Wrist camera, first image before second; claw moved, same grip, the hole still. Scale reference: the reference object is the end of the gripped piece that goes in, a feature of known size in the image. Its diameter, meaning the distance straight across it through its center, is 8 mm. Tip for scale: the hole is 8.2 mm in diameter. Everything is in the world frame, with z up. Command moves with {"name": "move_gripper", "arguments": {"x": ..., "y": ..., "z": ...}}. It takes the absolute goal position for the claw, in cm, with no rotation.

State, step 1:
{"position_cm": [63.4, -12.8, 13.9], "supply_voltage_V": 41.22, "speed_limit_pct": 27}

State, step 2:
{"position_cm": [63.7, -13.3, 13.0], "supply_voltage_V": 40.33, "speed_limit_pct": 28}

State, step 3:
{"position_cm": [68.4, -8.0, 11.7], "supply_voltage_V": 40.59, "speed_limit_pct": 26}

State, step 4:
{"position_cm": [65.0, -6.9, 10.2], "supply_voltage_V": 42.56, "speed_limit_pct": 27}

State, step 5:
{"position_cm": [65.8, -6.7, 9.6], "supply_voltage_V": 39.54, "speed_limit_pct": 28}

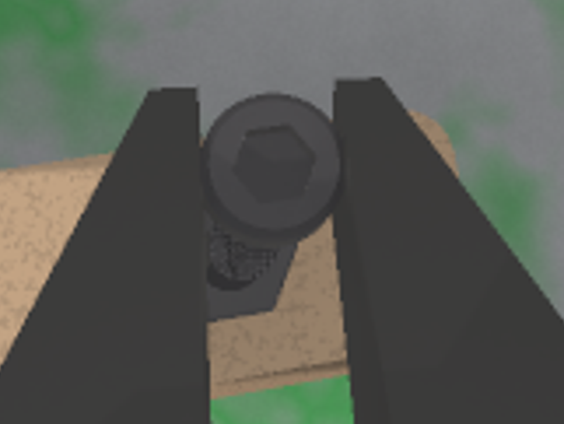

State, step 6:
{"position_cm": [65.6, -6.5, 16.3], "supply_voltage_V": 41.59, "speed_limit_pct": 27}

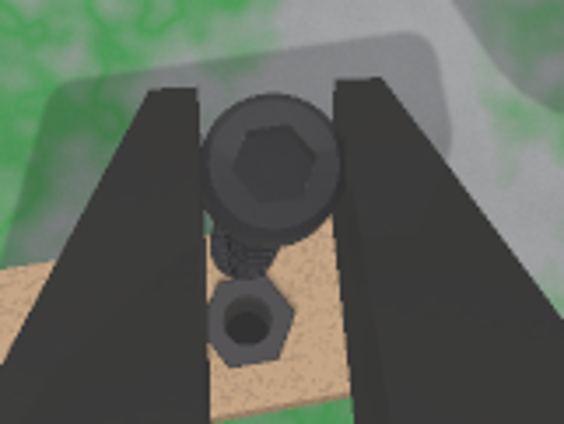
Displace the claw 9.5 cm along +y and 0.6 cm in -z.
{"name": "move_gripper", "arguments": {"x": 65.6, "y": 3.0, "z": 15.7}}

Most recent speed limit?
27%

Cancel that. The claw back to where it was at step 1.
{"name": "move_gripper", "arguments": {"x": 63.4, "y": -12.8, "z": 13.9}}
